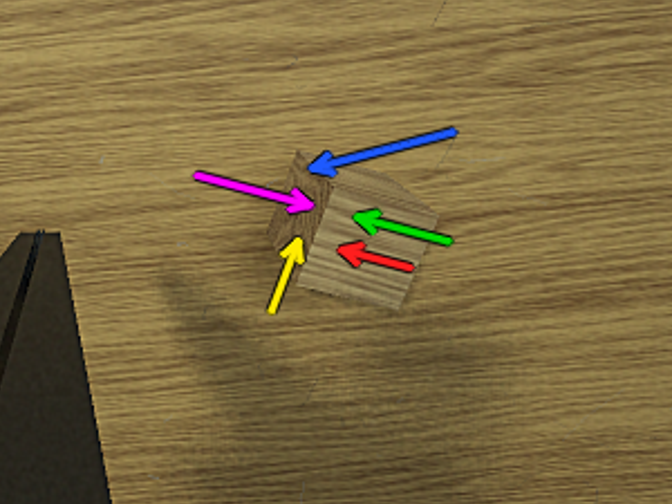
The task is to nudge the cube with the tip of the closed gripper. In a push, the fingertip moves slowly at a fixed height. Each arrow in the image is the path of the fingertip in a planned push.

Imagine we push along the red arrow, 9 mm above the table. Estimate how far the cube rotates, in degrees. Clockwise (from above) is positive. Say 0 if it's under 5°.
27
